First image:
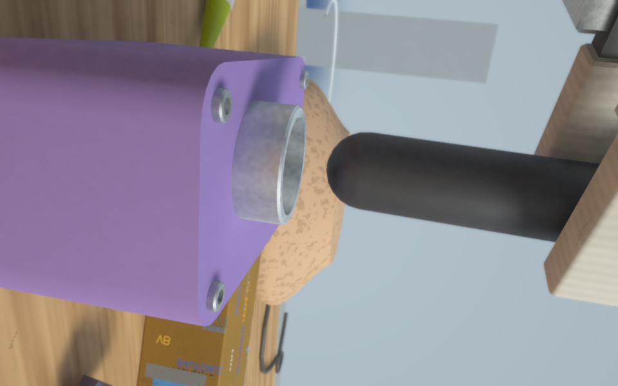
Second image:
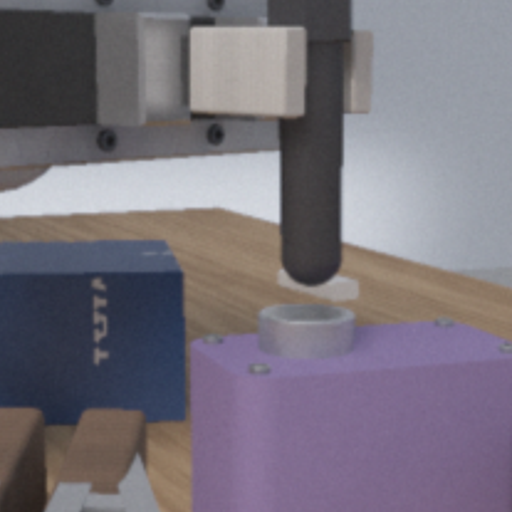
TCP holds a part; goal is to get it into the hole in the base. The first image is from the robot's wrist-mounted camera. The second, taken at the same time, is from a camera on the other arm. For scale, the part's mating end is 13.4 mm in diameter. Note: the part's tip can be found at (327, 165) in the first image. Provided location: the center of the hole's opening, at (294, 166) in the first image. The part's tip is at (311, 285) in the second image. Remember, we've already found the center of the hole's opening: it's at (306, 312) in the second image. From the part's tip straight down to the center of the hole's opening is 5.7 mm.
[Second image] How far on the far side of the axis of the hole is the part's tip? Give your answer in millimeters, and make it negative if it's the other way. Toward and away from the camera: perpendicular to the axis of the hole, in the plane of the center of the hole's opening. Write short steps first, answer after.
The second image: tip at (311, 285), hole at (306, 312)
The first image: tip at (327, 165), hole at (294, 166)
Let g be the gap along the axis, d the offset away from the second image's camera, and s the offset to the right in the second image
s ≈ 1.0 mm
In the second image it looks 5.8 mm out along the axis: 0.98 g + 0.19 d = 5.8
In the first image it looks -0.9 mm across the axis (down is positive): -0.99 d + 0.14 s = -0.9
Solving: g = 5.7 mm, d = 1.1 mm
Answer: 1.1
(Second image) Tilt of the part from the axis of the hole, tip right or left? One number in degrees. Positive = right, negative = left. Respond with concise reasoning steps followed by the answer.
Tip at (311, 285)
50 mm back along its center line: (310, 42)
If it were straight, that would be at (316, 42)
The difference has a component of 6.4 px left
At about 4.92 px/mm, that's 6.4 / 4.92 = 1.3 mm
Its rear end leans asin(1.3 / 50) = 1° that way, so its tip points right
Answer: 1
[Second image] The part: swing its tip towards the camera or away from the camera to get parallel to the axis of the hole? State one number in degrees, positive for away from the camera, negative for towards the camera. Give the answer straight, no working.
-1
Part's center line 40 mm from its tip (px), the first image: (573, 202)
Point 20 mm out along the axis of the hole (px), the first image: (410, 181)
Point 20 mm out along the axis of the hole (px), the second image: (308, 219)
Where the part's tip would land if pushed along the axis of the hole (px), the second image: (311, 311)
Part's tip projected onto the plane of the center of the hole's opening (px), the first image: (296, 161)
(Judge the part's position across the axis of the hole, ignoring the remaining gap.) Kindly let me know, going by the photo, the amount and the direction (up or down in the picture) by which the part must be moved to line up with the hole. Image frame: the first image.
Down, 0.9 mm
